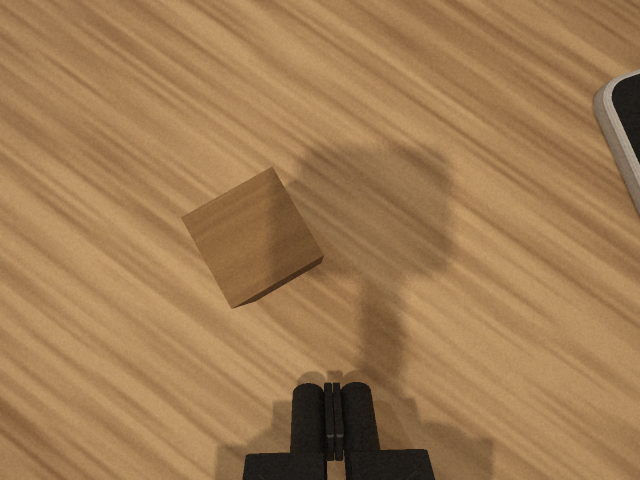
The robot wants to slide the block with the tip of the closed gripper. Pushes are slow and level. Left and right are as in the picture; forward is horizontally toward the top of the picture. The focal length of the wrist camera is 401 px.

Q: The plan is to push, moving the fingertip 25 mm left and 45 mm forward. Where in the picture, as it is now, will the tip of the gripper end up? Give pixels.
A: (260, 258)

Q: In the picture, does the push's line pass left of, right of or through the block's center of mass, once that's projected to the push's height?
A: Left of it

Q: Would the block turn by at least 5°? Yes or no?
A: Yes
